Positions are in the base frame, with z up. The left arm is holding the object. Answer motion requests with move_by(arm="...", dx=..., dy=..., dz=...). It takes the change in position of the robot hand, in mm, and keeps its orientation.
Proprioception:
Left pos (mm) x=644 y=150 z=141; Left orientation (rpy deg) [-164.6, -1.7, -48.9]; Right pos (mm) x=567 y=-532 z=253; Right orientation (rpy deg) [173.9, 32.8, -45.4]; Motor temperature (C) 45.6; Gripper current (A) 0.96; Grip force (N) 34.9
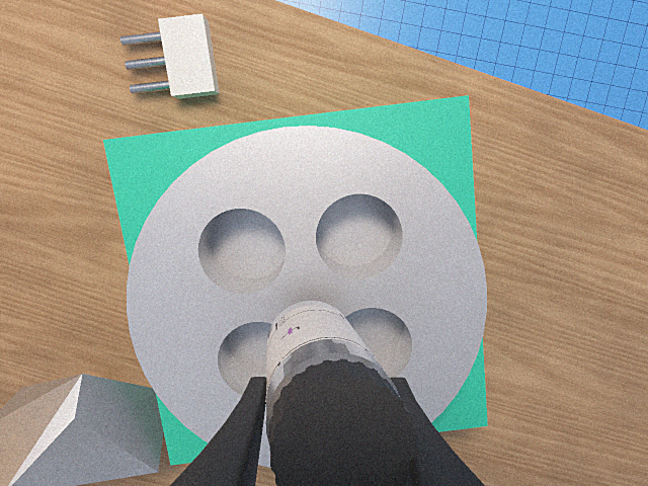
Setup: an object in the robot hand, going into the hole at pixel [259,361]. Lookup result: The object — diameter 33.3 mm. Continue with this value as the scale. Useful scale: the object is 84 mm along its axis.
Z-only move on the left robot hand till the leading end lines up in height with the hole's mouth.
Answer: move_by(arm="left", dx=0, dy=0, dz=-16)
